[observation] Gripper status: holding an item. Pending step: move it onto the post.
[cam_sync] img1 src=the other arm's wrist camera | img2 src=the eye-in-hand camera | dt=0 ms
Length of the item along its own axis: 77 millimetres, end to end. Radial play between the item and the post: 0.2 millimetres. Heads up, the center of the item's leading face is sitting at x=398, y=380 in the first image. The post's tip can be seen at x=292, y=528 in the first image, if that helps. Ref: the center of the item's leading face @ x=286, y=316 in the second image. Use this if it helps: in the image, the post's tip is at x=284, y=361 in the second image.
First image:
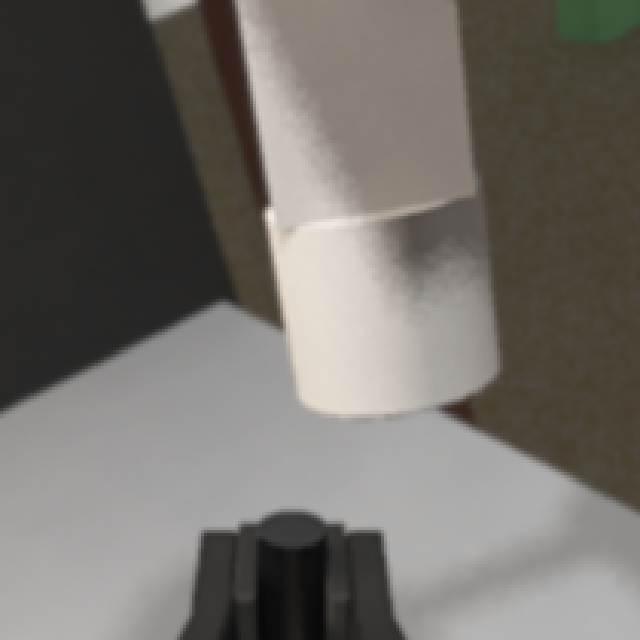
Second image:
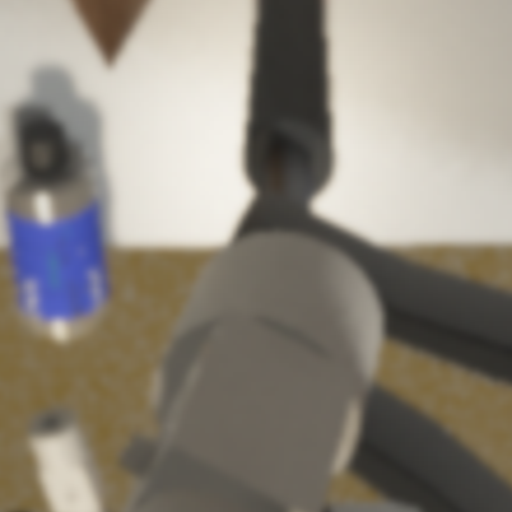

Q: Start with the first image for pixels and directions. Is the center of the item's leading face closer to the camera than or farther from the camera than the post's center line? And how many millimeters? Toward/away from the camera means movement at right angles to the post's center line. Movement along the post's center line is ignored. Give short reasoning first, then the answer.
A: The first image: leading end at x=398, y=380, post at x=292, y=528
The second image: leading end at x=286, y=316, post at x=284, y=361
Let g be the gap along the axis, d the offset away from the first image's camera, and s the offset to the right in the first image
s ≈ 8.8 mm
In the first image it looks 12.4 mm out along the axis: 0.86 g + 0.52 d - 0.02 s = 12.4
In the second image it looks 0.0 mm across the axis (right is positive): -0.89 d + 0.46 s = 0.0
Solving: g = 11.9 mm, d = 4.5 mm
So: Farther, 4.5 mm

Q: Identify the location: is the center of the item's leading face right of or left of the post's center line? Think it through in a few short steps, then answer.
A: Leading end at x=398, y=380, post at x=292, y=528
Gap along the axis ≈ 12.0 mm
Pushed straight on, it lands at x=392, y=504
Its miss has a component of 99.4 px right
Scale that way ≈ 11.33 px/mm
Offset = 99.4 / 11.33 = 8.8 mm
So: Right

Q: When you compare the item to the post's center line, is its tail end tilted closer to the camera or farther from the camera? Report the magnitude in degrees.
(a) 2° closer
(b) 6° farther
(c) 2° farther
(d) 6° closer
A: b

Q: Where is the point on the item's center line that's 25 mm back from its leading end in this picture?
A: x=354, y=67

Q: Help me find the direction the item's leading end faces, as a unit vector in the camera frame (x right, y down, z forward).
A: [0.17, 0.86, 0.48]

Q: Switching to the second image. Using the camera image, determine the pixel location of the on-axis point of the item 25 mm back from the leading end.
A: x=229, y=475

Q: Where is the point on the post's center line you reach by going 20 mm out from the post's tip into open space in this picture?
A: x=283, y=460

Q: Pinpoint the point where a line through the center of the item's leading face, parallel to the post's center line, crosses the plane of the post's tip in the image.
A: x=286, y=265

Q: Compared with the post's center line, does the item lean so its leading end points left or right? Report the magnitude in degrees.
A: Right, 9°
